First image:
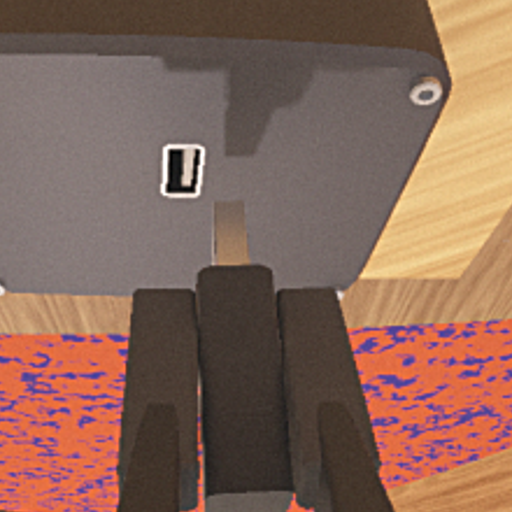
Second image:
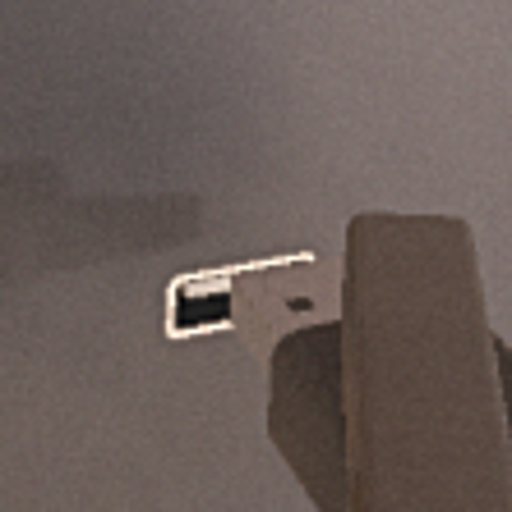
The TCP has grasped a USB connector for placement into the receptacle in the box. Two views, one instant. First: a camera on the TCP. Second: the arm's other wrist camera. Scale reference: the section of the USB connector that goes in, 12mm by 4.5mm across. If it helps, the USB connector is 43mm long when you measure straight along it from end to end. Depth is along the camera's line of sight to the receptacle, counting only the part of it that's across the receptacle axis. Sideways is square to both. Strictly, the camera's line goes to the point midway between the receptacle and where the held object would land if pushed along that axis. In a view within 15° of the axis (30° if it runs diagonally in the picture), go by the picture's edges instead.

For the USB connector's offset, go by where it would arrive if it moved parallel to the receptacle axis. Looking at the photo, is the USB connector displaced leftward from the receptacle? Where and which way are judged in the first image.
No
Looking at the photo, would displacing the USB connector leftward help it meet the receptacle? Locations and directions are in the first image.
Yes
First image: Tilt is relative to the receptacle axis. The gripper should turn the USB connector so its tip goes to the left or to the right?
So the tip goes to the right.
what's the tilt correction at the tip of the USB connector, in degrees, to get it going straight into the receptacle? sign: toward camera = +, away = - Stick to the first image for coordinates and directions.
+4°
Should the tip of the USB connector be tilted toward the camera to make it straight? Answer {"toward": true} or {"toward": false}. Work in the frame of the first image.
{"toward": true}
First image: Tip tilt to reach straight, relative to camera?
4° toward the camera.
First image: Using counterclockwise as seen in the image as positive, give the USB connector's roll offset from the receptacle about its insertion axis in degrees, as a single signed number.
3
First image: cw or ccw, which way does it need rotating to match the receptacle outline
cw
